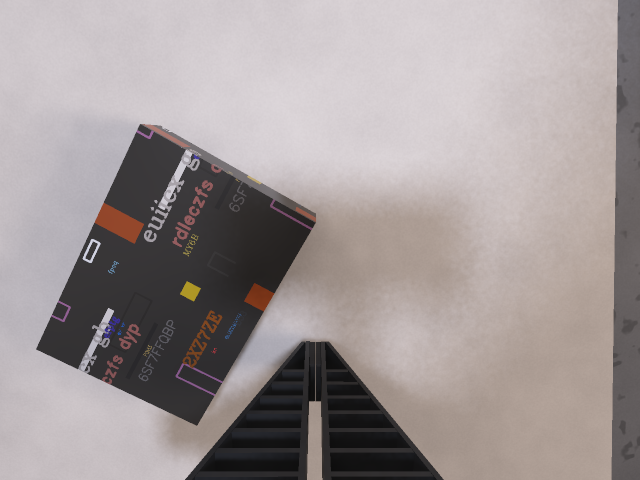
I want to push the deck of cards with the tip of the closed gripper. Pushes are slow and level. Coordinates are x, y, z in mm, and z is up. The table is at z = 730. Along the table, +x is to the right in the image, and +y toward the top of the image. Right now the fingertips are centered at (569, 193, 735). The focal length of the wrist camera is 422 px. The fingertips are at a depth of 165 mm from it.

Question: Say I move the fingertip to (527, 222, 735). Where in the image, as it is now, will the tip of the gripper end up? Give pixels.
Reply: (201, 289)

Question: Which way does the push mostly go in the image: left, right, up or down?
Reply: left

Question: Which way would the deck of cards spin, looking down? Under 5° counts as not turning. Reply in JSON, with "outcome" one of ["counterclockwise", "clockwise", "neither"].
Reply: {"outcome": "neither"}
